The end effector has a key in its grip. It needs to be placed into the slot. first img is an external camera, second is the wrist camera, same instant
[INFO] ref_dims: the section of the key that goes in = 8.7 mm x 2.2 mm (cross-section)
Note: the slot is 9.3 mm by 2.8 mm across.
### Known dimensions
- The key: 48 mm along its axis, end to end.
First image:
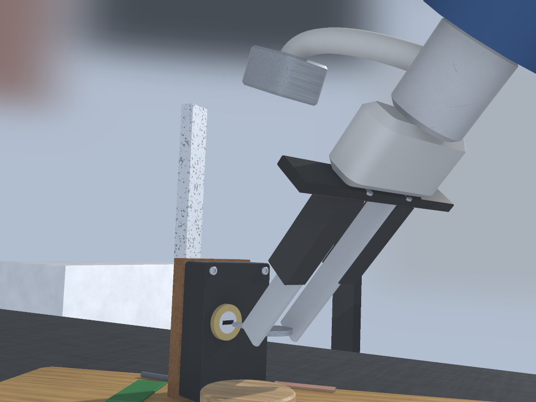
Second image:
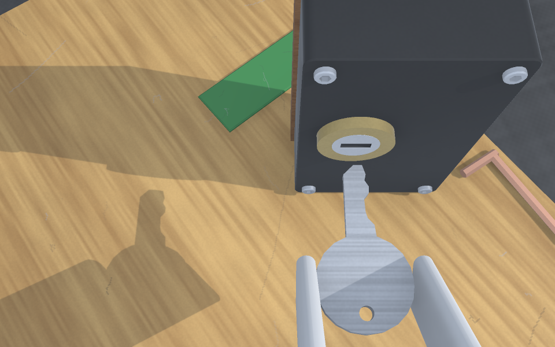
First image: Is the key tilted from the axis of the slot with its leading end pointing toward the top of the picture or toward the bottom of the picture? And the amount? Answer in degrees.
0°
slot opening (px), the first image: [228, 322]
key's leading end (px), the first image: [234, 323]
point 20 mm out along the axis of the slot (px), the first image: [247, 326]
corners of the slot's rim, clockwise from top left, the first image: [222, 320], [233, 319], [233, 324], [222, 325]
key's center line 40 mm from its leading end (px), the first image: [276, 331]
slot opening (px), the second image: [355, 145]
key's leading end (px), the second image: [357, 166]
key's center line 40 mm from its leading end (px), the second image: [365, 302]
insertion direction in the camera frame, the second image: [0.00, -0.93, 0.37]
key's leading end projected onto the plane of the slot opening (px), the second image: [355, 145]
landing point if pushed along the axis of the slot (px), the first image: [228, 322]
